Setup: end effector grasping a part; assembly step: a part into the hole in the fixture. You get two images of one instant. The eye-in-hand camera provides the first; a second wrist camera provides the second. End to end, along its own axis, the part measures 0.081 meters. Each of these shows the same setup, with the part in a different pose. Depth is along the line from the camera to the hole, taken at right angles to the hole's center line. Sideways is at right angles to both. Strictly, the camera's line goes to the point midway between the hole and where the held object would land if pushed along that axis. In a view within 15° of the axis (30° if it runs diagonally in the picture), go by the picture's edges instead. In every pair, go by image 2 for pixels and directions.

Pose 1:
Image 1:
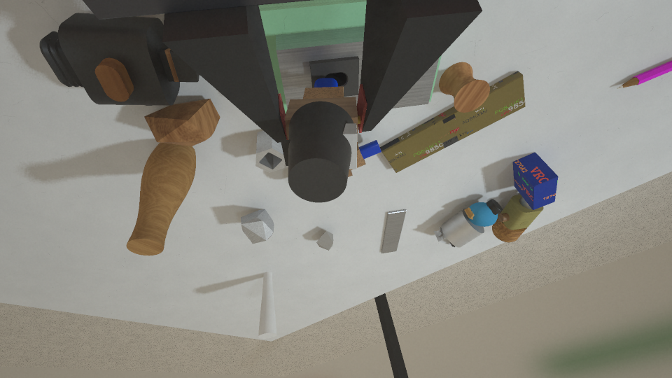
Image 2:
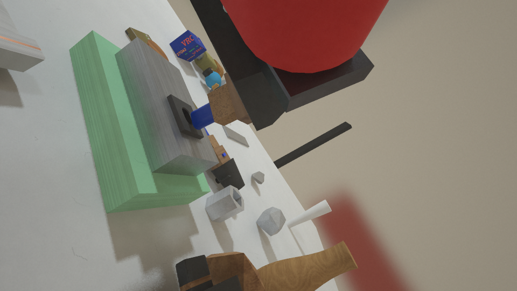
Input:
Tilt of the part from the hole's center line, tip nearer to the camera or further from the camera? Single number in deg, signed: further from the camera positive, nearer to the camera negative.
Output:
+10
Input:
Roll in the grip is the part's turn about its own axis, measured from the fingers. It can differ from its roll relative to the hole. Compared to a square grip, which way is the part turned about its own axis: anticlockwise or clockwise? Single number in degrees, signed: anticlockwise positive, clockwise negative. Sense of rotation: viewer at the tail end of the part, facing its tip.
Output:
0
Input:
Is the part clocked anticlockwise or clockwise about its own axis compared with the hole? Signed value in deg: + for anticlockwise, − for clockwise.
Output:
0
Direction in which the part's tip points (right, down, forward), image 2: [-0.87, 0.37, 0.33]
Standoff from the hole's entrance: 3.3 mm

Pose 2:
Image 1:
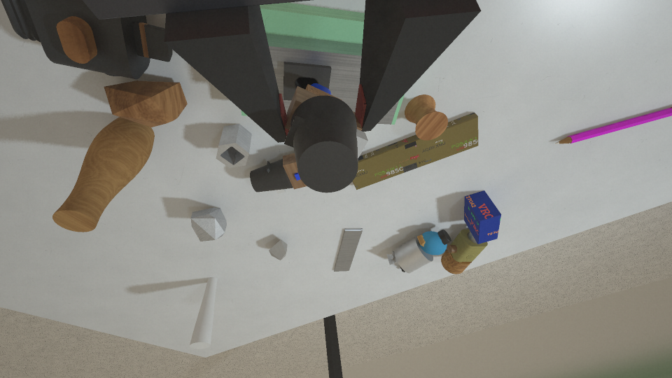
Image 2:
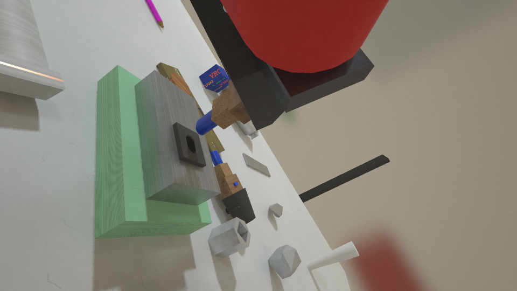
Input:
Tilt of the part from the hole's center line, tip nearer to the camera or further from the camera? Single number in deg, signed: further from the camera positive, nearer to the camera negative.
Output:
+9
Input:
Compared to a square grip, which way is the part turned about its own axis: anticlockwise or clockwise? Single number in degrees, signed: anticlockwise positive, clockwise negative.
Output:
-30
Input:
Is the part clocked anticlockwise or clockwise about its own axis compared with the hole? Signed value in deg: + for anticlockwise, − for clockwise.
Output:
-19
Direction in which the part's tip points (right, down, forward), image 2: [-0.79, 0.47, 0.40]
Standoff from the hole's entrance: 9.9 mm

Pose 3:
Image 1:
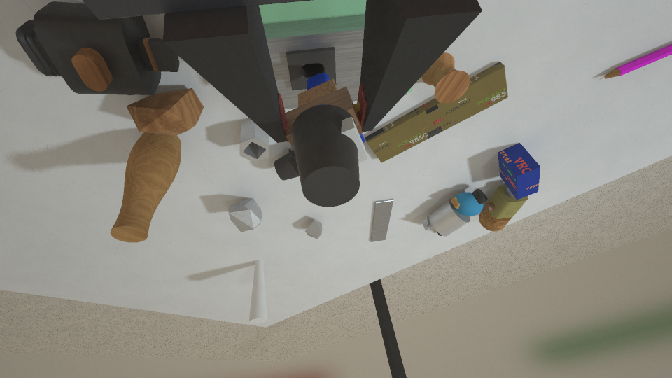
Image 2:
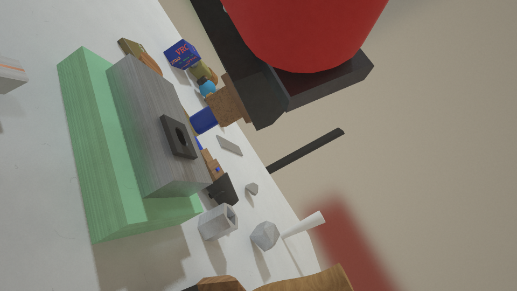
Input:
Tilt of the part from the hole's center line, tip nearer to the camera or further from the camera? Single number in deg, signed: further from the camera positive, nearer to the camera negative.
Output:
+5
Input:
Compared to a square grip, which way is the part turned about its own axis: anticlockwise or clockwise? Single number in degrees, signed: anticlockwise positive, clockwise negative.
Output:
+20
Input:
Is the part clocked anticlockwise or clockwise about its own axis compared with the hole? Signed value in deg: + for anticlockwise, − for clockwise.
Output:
+20
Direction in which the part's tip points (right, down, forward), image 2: [-0.86, 0.46, 0.24]
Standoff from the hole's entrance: 10.9 mm

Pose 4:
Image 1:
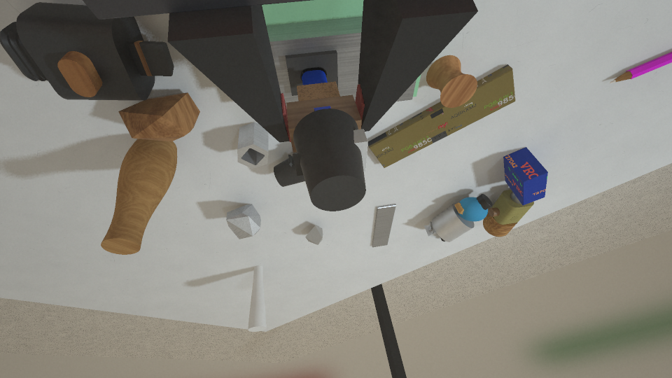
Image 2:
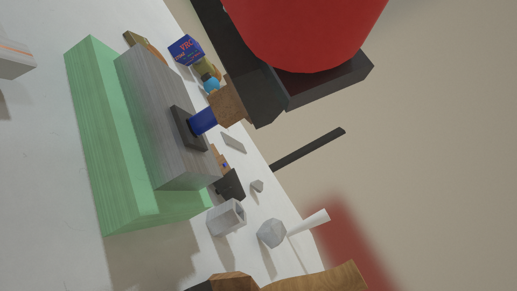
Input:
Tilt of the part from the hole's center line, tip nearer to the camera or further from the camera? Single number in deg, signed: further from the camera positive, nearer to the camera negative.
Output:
0
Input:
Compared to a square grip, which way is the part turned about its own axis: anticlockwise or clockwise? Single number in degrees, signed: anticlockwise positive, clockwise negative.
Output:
0
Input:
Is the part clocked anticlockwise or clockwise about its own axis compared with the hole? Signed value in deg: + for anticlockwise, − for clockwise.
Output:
0
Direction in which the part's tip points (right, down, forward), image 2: [-0.86, 0.49, 0.15]
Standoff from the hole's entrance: 1.4 mm

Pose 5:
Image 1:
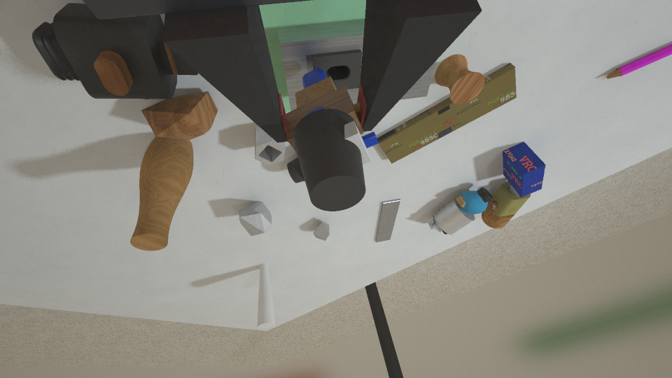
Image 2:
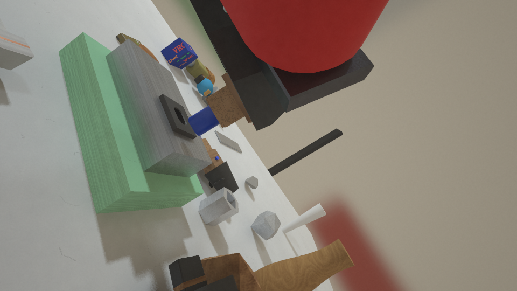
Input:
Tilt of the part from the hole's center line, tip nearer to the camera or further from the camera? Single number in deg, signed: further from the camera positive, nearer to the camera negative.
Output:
+1
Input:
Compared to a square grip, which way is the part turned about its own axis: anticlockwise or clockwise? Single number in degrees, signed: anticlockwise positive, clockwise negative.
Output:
+21
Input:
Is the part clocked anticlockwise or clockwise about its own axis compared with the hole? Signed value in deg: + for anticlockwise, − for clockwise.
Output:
+22
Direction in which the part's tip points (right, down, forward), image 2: [-0.86, 0.49, 0.15]
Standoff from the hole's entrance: 6.6 mm

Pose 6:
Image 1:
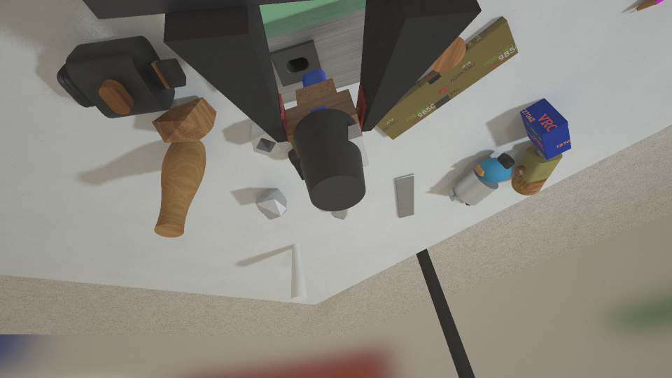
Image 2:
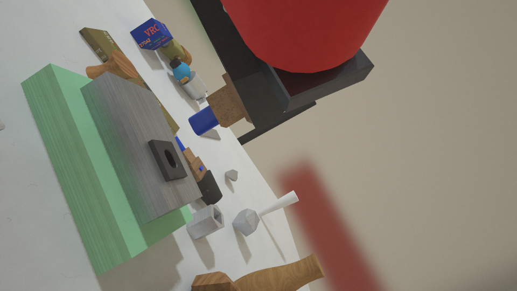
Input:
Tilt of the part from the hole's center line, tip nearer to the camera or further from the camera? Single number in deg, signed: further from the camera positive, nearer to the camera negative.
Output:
+2
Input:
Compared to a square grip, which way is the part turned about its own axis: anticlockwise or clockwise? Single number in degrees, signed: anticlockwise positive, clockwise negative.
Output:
+13
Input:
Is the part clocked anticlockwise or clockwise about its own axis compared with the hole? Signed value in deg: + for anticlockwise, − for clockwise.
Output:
+2
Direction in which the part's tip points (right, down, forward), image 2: [-0.86, 0.49, 0.15]
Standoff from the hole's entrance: 24.3 mm
